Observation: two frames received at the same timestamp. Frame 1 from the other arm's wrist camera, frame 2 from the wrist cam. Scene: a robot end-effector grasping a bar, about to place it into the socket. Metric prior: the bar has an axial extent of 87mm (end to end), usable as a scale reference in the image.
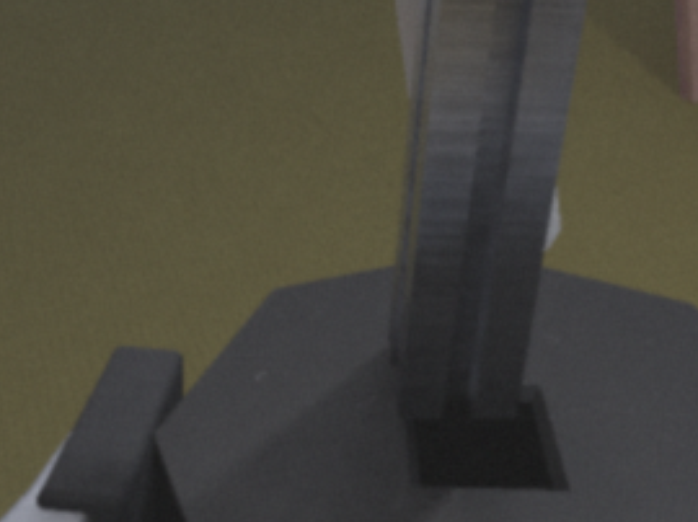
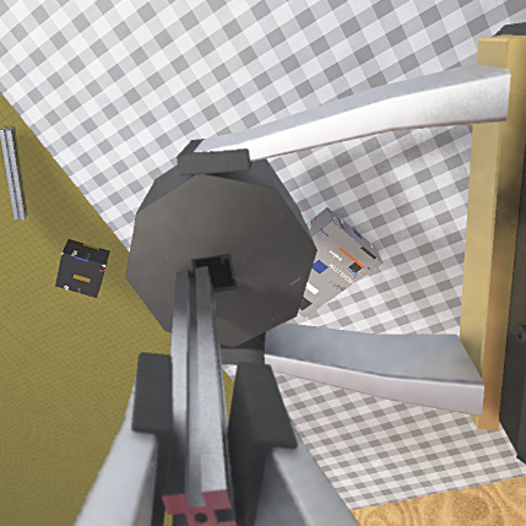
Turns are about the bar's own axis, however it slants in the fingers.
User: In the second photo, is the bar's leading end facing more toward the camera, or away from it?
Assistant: away

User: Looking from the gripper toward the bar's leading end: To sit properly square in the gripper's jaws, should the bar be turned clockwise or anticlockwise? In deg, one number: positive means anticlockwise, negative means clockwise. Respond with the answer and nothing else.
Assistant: -19

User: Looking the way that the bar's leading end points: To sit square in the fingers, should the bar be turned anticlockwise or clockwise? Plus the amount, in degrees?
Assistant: clockwise, 19 degrees
